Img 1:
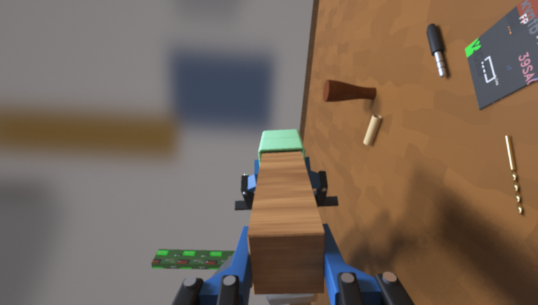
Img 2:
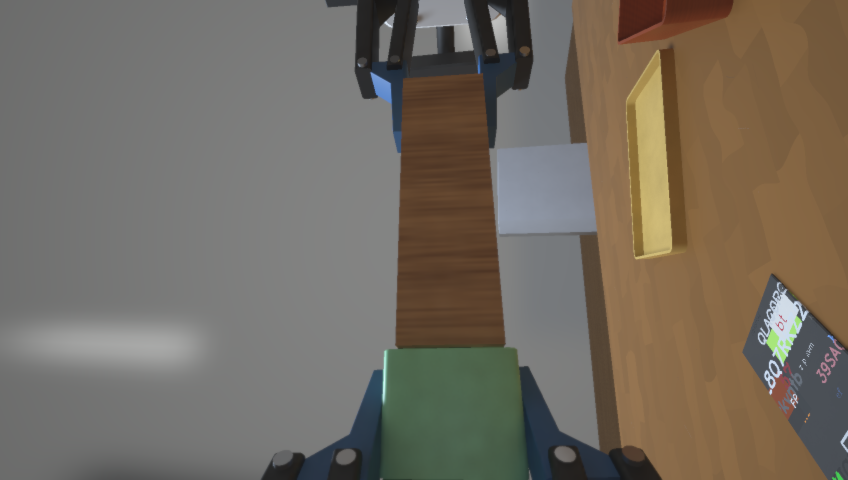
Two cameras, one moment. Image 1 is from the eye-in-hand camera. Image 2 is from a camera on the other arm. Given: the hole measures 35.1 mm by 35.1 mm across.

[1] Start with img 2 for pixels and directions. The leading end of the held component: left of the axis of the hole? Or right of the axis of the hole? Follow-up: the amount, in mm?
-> 0.0 mm
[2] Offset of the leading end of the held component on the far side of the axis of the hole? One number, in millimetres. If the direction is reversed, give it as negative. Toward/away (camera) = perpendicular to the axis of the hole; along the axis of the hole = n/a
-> 0.0
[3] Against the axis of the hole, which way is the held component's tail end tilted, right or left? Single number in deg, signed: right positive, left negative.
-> 0
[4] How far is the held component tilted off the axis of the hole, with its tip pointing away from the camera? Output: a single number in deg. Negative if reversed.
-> 0
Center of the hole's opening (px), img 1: [282, 170]
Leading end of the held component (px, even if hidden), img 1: [282, 170]
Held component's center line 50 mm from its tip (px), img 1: [283, 198]
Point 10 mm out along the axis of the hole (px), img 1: [282, 174]
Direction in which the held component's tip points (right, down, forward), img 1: [0.03, -0.32, 0.95]
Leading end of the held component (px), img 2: [451, 355]
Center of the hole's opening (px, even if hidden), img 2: [451, 358]
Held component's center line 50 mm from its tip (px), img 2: [447, 224]
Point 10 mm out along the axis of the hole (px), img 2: [450, 328]
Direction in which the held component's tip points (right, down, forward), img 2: [0.00, 0.91, -0.42]
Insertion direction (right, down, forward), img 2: [0.00, 0.91, -0.42]
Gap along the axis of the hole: 0.8 mm
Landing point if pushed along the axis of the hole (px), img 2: [451, 358]
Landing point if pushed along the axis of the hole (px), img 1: [282, 170]
